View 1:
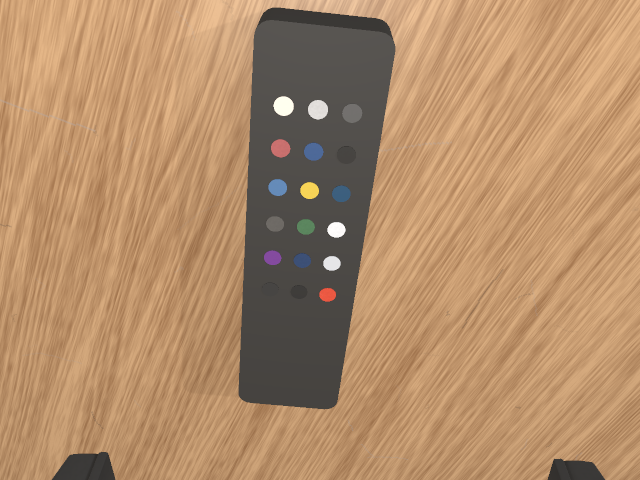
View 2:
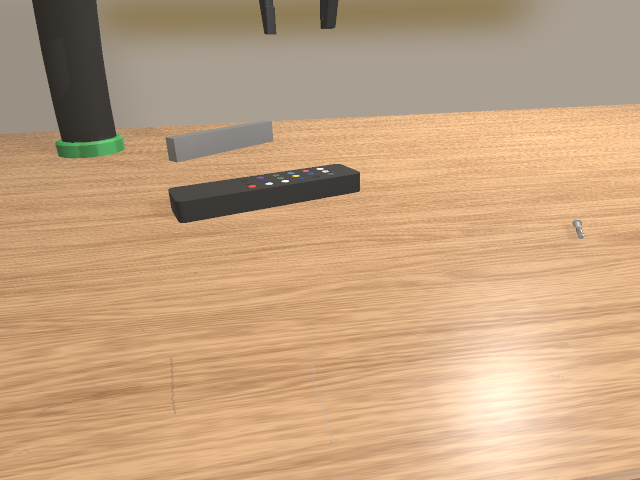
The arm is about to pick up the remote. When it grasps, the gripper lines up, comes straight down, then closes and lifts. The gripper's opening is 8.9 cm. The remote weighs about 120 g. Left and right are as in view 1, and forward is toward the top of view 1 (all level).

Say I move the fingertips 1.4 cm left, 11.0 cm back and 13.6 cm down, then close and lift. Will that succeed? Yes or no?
Yes

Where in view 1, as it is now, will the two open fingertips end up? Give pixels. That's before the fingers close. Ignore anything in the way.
(208, 376) and (391, 378)
